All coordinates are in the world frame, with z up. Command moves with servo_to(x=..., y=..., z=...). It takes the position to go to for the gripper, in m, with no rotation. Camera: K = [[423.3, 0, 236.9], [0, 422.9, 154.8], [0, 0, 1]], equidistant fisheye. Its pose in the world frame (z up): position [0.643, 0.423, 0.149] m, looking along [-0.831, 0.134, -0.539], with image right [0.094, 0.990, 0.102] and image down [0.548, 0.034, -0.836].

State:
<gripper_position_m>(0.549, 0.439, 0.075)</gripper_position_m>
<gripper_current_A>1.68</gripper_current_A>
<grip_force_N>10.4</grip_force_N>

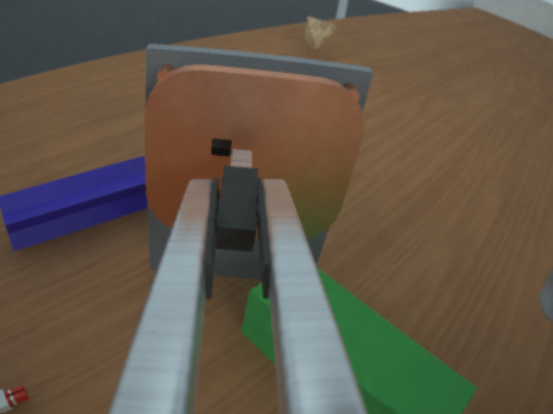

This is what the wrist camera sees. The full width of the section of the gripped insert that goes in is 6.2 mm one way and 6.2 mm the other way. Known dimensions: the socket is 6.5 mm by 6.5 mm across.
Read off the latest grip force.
10.4 N

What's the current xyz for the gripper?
(0.549, 0.439, 0.075)

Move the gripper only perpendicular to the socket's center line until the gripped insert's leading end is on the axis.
servo_to(x=0.548, y=0.433, z=0.074)
